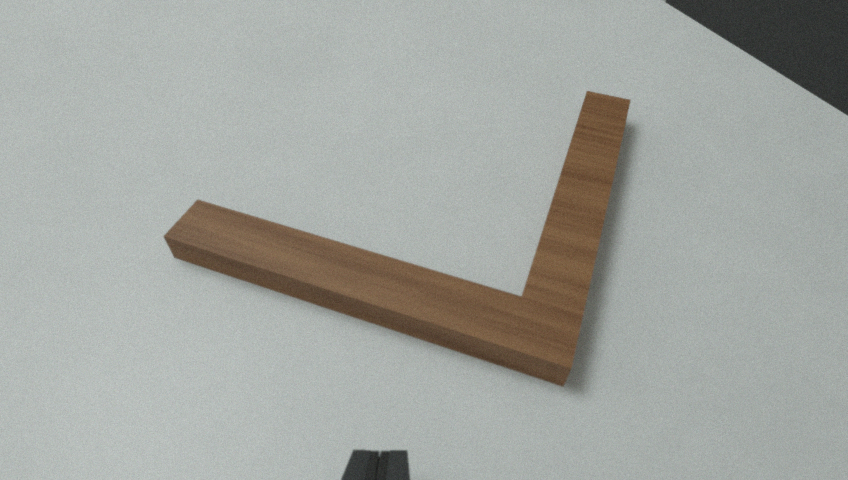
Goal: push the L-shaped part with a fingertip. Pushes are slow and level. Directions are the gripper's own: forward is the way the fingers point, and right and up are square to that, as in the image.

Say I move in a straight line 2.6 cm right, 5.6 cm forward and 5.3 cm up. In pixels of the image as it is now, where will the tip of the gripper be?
(466, 248)

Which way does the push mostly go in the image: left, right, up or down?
up

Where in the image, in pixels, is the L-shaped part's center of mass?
(472, 238)

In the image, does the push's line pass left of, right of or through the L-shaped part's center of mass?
Through it

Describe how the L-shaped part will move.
It slides along with almost no turn.

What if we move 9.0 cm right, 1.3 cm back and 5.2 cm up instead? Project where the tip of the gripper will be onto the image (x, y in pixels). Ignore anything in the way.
(780, 287)

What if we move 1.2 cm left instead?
(332, 479)
